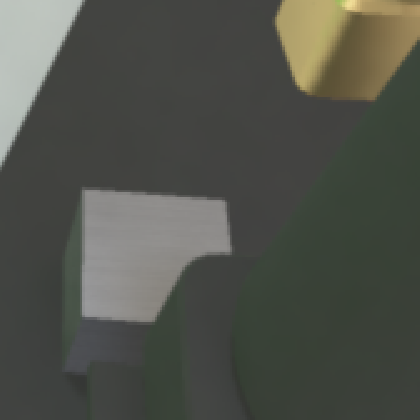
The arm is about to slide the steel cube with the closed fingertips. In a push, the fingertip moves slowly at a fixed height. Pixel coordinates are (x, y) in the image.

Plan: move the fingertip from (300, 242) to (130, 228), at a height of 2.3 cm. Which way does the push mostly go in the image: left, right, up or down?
left

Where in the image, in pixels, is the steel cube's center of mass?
(141, 289)

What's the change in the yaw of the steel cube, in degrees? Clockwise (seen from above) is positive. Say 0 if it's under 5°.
-44
